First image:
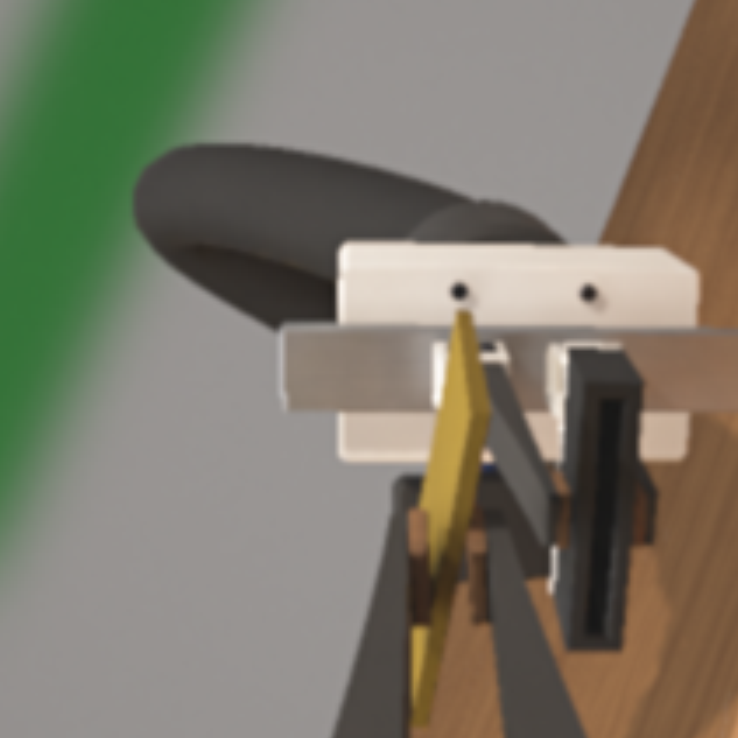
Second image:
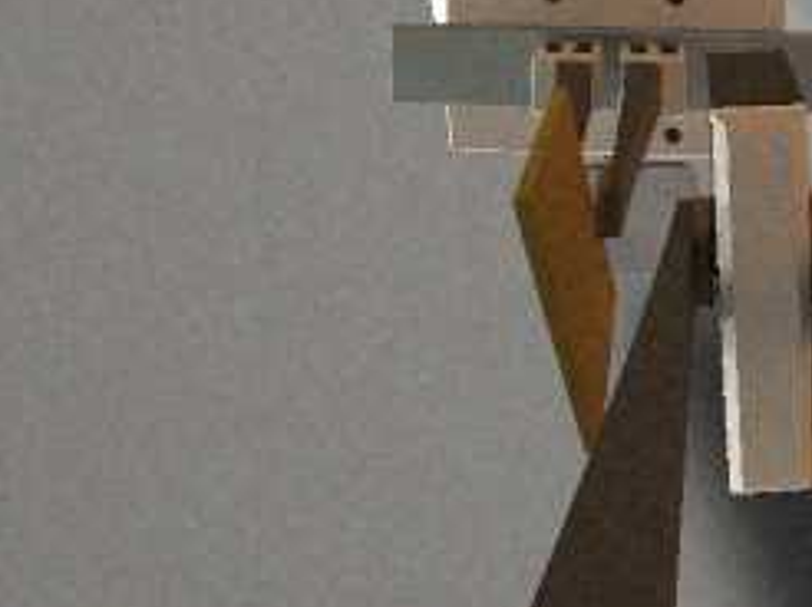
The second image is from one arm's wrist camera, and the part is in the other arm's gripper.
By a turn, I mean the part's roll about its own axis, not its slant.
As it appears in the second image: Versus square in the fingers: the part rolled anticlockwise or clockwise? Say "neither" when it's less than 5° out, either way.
Anticlockwise
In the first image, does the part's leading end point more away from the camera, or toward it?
Away
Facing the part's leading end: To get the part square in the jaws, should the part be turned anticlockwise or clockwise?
Clockwise
